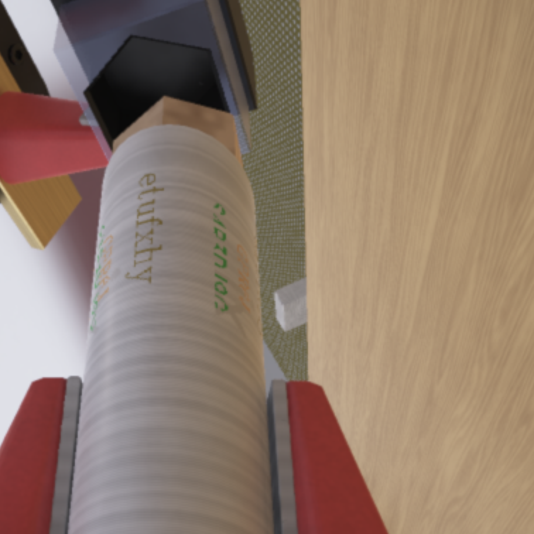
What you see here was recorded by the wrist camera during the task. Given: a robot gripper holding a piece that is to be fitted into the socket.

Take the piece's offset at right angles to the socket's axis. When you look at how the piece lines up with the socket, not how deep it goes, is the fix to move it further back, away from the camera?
Yes
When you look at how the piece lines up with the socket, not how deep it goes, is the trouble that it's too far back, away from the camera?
No
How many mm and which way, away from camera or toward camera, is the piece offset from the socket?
0.8 mm toward the camera.
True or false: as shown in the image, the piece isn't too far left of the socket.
True
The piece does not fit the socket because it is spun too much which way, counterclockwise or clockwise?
clockwise
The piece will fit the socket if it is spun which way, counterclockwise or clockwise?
counterclockwise
